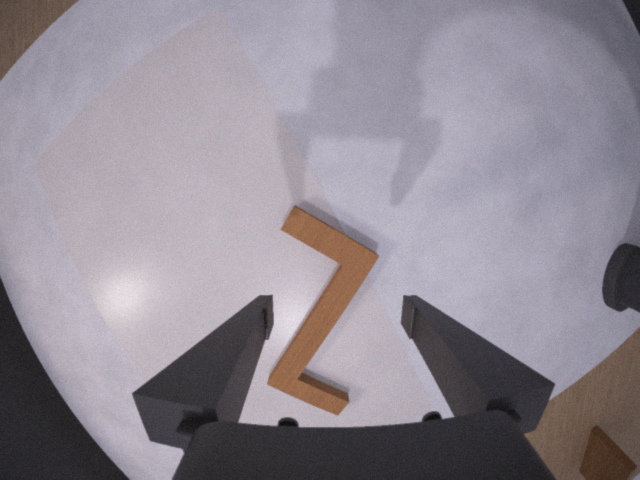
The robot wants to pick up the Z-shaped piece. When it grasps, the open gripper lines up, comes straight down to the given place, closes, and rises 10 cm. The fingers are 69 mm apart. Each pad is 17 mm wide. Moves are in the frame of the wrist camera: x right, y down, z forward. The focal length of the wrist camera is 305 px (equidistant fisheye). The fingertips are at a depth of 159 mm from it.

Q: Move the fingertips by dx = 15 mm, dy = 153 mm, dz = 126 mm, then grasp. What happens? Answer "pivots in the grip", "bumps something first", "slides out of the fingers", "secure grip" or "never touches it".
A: never touches it

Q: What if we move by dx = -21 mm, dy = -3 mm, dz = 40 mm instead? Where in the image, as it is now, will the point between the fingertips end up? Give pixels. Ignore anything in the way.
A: (302, 291)

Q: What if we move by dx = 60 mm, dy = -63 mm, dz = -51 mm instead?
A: (493, 175)

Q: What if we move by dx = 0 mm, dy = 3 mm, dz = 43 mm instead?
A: (334, 300)

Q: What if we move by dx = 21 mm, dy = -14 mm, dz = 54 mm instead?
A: (363, 272)
